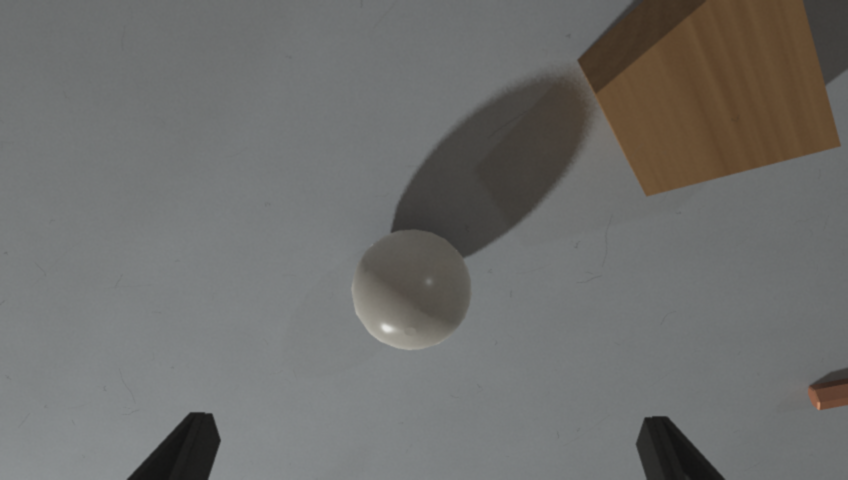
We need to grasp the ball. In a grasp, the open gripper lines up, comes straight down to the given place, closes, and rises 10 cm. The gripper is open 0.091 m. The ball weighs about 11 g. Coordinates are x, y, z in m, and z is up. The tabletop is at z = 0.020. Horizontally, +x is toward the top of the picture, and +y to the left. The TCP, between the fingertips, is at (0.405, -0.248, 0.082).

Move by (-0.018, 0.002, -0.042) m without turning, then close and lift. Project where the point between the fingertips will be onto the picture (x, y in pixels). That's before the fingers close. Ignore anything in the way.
(420, 343)

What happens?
A finger catches its edge, and pushes it aside.
